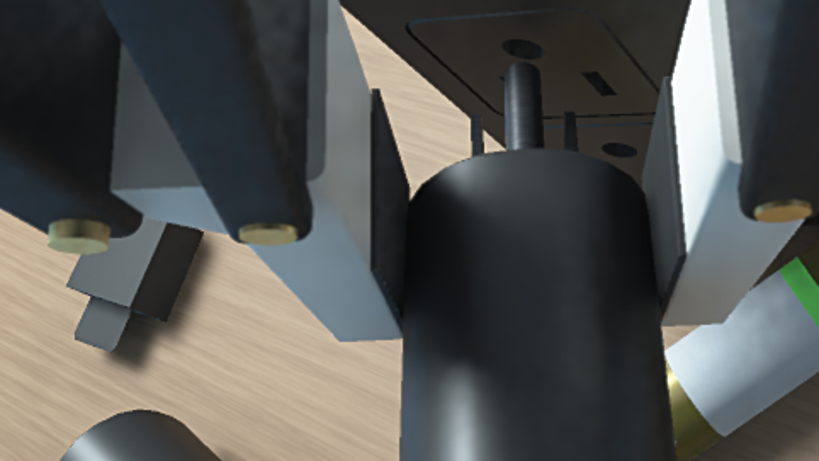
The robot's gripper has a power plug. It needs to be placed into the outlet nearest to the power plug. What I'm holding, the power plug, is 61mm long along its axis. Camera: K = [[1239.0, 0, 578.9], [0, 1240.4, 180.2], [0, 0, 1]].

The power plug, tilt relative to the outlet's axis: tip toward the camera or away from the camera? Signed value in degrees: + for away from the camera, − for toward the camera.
19
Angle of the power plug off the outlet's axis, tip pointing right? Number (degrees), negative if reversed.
-10
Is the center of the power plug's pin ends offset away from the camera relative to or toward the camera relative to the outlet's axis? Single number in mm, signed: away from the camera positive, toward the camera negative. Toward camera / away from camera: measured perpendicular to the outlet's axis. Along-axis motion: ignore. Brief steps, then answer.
Tip at [522, 101], outlet at [542, 69]
Gap along the axis ≈ 5.2 mm
Pushed straight in, it lands at [529, 66]
Its miss has a component of 0.4 px toward the camera
Scale that way ≈ 3.1 px/mm
Offset = 0.4 / 3.1 = 0.1 mm
Answer: -0.1
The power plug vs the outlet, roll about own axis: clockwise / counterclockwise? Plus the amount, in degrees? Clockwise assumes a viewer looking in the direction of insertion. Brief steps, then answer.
Across its tip, its midline runs from [470, 103] to [575, 99]
Matched to the outlet, that would run from [475, 117] to [570, 85]
So it's rolled about 25° clockwise
Answer: Clockwise, 25 deg
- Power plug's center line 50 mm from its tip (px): [537, 443]
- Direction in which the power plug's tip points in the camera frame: [-0.06, -0.79, 0.61]
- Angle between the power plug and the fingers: 72 deg
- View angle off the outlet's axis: 65 deg
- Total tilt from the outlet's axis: 21 deg
